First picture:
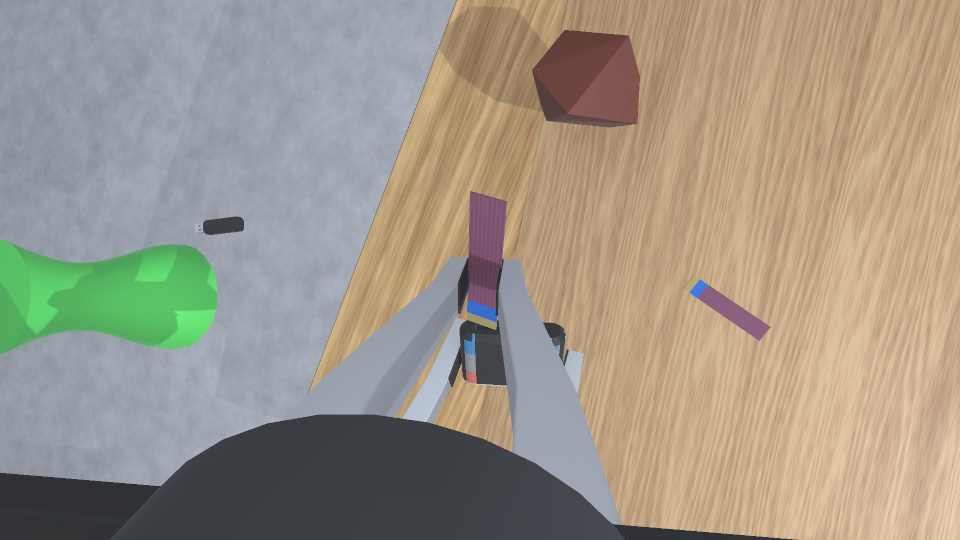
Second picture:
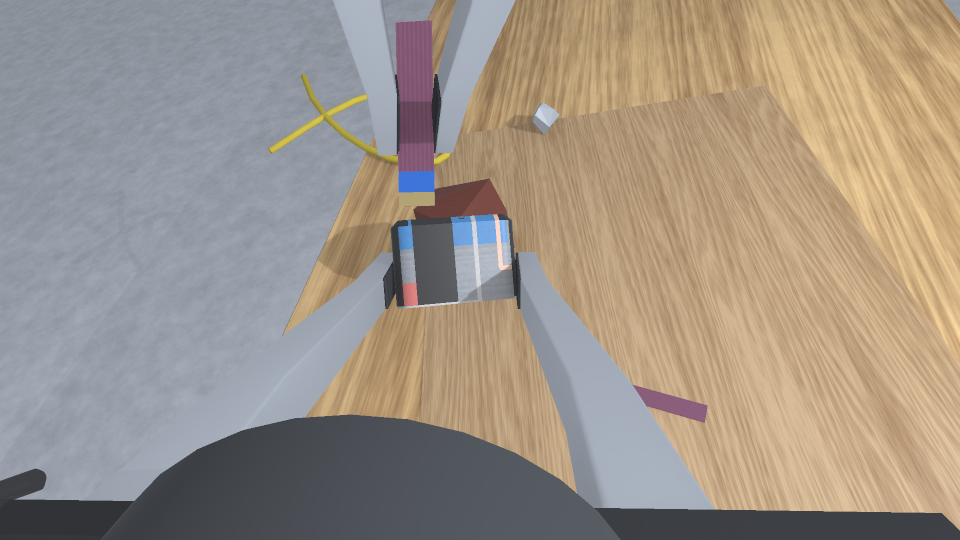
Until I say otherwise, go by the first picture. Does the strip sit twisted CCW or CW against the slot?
It sits twisted 18° CW.

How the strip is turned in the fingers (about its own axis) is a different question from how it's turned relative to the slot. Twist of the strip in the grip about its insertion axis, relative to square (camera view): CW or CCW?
CW

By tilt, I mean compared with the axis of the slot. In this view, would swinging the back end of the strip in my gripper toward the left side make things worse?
No

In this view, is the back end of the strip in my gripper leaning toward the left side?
No

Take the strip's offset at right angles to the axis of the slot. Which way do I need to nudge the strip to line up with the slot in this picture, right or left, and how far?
Right, 4 mm

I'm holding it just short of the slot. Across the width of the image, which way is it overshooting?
To the left.

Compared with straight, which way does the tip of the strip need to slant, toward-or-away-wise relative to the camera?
Toward the camera

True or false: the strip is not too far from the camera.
True

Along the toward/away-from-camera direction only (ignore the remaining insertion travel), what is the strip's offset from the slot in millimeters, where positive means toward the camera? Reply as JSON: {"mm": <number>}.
{"mm": 2}

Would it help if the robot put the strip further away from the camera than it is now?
Yes
